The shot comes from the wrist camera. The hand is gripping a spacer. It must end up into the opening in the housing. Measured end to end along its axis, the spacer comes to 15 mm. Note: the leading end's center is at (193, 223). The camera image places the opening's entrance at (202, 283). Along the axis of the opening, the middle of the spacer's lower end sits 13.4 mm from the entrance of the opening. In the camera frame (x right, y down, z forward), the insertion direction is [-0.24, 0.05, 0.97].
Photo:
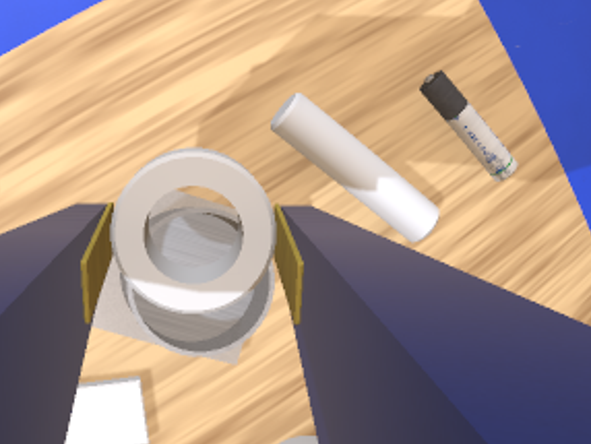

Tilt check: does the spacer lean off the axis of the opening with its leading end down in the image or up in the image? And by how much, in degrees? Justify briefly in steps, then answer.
Leading end at (193, 223)
10 mm back along its center line: (193, 231)
If it were straight, that would be at (201, 224)
The difference has a component of 6.9 px down in the image
At about 4.59 px/mm, that's 6.9 / 4.59 = 1.5 mm
Its tail end leans asin(1.5 / 10) = 9° that way, so its leading end points up in the image
Answer: 9 deg up

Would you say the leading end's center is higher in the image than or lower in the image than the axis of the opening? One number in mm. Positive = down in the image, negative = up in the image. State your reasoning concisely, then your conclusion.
Leading end at (193, 223), opening at (202, 283)
Gap along the axis ≈ 13.4 mm
Pushed straight in, it lands at (184, 222)
Its miss has a component of 61.3 px up in the image
Scale that way ≈ 3.94 px/mm
Offset = 61.3 / 3.94 = 15.6 mm
Answer: -15.6

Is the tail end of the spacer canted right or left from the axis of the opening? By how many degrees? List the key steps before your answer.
Leading end at (193, 223)
10 mm back along its center line: (193, 231)
If it were straight, that would be at (201, 224)
The difference has a component of 8.1 px left
At about 4.52 px/mm, that's 8.1 / 4.52 = 1.8 mm
Its tail end leans asin(1.8 / 10) = 10° that way, so its leading end points right
Answer: 10 deg left

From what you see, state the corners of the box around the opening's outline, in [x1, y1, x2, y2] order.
[132, 213, 269, 351]

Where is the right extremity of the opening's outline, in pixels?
(269, 281)

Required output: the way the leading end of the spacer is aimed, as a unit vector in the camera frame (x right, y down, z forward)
[-0.06, -0.10, 0.99]
